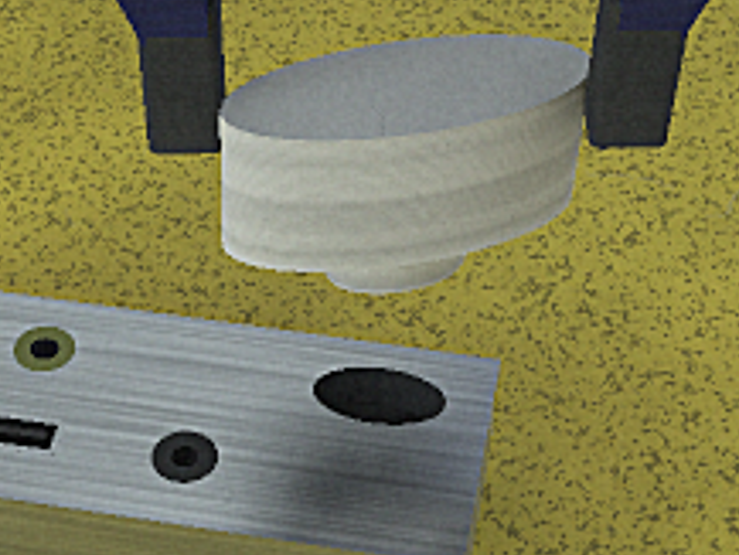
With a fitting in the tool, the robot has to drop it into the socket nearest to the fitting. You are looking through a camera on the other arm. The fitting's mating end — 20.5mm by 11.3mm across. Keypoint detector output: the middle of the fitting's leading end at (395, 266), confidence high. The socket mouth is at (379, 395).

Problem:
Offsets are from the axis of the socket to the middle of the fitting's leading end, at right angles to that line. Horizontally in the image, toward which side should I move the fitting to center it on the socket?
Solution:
The left.

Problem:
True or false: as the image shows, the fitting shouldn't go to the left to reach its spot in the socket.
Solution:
False

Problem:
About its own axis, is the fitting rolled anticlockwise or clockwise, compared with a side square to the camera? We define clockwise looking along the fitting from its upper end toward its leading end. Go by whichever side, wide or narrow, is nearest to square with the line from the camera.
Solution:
Anticlockwise

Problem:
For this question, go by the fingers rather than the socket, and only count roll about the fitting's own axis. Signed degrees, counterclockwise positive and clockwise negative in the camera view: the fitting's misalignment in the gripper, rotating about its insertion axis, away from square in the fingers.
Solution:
16°

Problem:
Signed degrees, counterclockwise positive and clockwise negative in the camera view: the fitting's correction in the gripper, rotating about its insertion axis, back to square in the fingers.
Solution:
-16°

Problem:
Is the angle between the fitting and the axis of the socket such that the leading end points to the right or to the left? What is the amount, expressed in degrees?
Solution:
1° left

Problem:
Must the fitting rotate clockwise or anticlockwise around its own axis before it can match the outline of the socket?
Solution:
Clockwise

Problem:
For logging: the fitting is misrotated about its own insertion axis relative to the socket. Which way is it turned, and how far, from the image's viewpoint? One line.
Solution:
counterclockwise 26 degrees

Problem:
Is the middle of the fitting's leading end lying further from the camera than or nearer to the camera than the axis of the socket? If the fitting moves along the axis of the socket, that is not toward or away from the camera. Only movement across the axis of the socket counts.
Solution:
Nearer

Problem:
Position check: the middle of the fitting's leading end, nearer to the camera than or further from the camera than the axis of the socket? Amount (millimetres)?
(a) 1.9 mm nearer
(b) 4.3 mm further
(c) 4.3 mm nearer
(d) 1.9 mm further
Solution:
a

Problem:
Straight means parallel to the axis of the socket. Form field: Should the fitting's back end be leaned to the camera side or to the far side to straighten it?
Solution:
The back end should be leaned 4° to the camera side.

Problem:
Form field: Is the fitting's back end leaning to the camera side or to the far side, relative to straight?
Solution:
The back end leans 4° to the far side.
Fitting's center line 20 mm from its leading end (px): (403, 150)
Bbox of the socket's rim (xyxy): [313, 367, 446, 425]

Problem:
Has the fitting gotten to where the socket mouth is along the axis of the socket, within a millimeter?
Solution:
No
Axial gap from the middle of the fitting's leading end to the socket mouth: 29.2 mm
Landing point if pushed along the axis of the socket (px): (388, 405)
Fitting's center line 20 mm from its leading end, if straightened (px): (400, 157)
